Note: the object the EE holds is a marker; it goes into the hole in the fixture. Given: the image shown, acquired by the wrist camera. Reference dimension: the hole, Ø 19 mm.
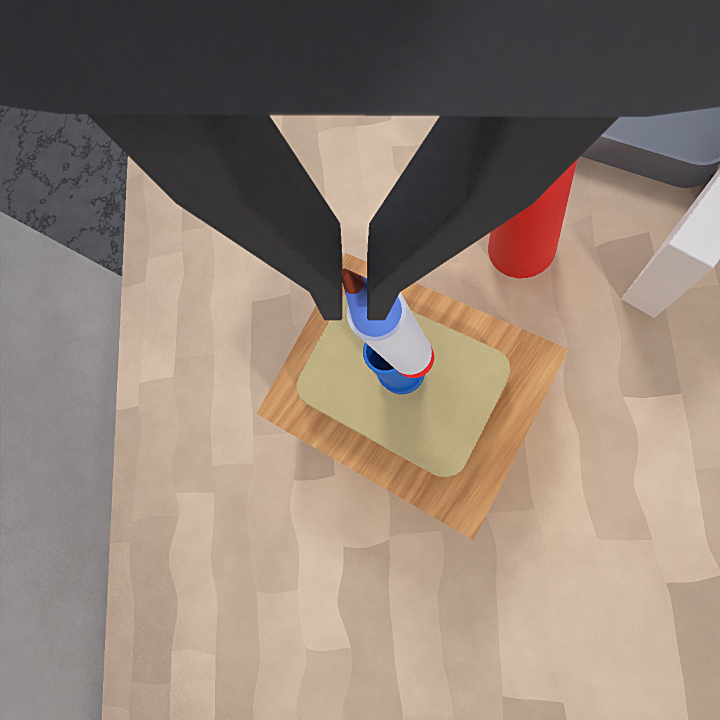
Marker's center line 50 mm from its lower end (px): (392, 331)
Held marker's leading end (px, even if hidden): (414, 358)
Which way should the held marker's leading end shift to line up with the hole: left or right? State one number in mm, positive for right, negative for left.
-14
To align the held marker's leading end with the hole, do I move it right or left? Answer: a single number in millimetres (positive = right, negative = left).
-14
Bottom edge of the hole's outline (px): (386, 370)
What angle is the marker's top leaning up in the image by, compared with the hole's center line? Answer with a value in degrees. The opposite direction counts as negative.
-1
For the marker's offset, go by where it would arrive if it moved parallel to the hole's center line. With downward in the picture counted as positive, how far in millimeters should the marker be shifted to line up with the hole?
-5 mm
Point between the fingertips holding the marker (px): (354, 288)
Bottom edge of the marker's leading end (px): (414, 376)
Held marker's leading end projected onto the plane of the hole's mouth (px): (415, 360)
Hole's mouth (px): (385, 350)
